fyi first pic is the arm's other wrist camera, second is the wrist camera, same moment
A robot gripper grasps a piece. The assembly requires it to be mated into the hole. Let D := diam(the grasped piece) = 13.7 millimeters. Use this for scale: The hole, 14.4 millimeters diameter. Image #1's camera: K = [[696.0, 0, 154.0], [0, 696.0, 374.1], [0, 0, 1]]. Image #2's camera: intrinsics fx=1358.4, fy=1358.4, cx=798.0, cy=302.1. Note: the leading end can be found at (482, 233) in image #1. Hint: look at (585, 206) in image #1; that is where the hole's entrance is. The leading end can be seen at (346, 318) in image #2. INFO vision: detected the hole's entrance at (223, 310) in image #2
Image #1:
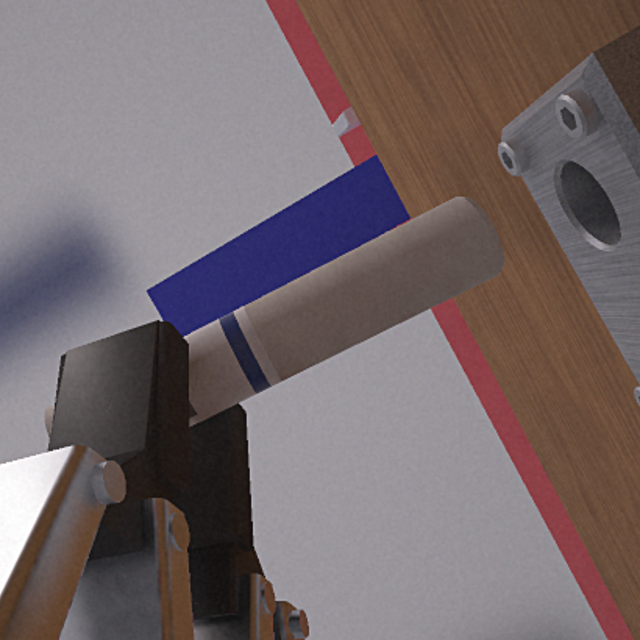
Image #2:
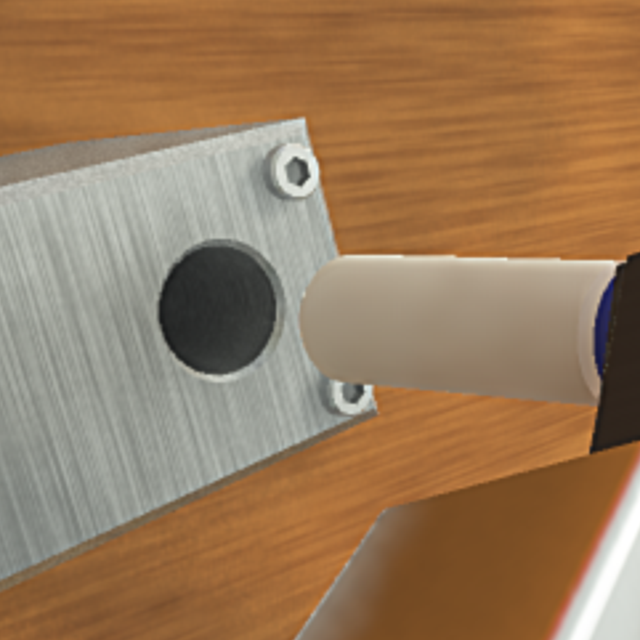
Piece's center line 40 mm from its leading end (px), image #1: (247, 351)
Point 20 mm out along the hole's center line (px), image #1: (461, 273)
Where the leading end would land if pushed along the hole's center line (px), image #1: (577, 181)

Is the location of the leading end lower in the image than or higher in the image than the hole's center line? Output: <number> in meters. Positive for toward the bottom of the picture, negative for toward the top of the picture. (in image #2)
0.0006

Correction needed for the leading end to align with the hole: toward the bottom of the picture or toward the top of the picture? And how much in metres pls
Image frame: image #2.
Up, 0.0006 m

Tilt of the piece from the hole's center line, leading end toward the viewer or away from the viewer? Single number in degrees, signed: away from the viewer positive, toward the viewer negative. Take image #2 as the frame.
-2.8

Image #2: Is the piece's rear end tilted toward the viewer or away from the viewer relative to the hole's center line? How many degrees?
Away, 2.8 degrees
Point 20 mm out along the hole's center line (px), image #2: (342, 312)

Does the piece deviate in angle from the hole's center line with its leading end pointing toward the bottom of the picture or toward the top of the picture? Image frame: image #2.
Up

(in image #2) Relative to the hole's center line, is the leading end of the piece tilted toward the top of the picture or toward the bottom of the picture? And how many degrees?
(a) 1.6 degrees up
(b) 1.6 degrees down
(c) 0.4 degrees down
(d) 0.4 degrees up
a
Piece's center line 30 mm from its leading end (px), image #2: (563, 331)

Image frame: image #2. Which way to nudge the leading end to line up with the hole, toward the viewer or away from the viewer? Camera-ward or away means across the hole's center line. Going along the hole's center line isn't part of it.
Toward

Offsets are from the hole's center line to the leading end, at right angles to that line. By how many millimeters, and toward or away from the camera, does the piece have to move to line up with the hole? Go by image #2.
4.4 mm toward the camera.
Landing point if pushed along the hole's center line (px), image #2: (258, 316)
